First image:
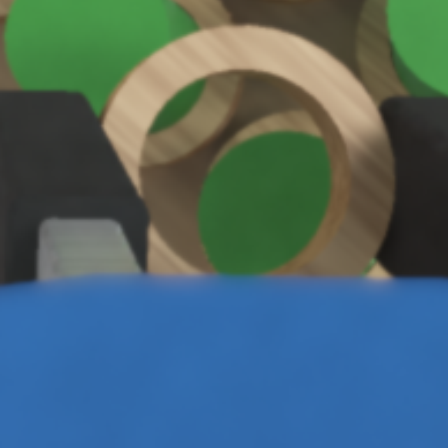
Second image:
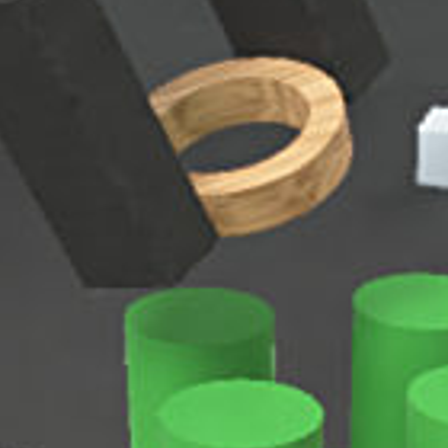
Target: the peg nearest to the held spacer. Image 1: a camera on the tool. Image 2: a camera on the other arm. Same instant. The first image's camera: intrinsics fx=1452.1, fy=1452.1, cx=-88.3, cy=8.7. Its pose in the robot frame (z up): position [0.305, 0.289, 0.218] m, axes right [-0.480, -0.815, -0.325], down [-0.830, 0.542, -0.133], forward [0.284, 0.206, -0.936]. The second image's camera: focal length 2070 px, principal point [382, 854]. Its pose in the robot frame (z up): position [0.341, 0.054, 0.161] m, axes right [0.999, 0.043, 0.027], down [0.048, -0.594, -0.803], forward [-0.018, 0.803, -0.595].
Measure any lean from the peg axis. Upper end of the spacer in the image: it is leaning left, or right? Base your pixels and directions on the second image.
left
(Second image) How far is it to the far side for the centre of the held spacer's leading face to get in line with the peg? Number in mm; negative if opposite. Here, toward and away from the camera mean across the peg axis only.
0
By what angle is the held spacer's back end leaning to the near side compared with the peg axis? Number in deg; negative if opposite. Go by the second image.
15.3
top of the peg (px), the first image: [287, 219]
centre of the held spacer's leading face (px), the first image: [229, 175]
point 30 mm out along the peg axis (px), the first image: [257, 220]
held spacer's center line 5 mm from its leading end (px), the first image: [242, 174]
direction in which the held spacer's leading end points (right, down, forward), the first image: [-0.01, 0.13, 0.99]
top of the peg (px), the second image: [199, 315]
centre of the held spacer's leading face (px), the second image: [241, 168]
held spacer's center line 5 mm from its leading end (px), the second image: [232, 132]
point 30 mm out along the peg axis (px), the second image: [193, 67]
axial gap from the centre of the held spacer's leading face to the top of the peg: 18 mm
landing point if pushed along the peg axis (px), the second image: [243, 314]
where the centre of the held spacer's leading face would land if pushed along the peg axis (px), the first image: [250, 180]
